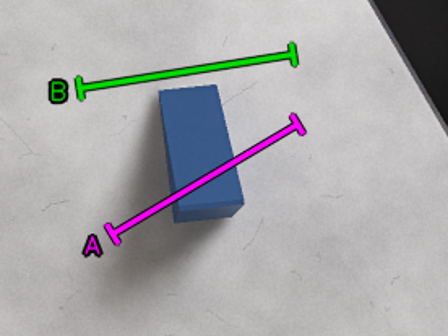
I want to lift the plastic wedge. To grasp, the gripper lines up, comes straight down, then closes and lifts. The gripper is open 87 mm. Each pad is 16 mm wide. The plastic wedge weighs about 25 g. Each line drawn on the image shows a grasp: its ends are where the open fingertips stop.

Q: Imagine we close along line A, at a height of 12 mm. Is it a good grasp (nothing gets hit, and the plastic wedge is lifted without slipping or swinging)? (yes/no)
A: yes
